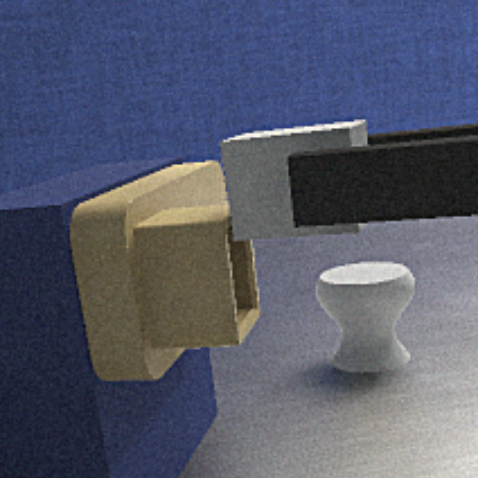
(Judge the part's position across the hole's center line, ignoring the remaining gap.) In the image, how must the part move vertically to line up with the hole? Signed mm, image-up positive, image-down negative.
-20.1 mm
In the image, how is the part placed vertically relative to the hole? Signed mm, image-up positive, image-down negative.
+20.1 mm
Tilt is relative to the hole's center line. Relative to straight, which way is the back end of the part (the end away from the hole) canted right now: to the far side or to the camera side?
Camera side
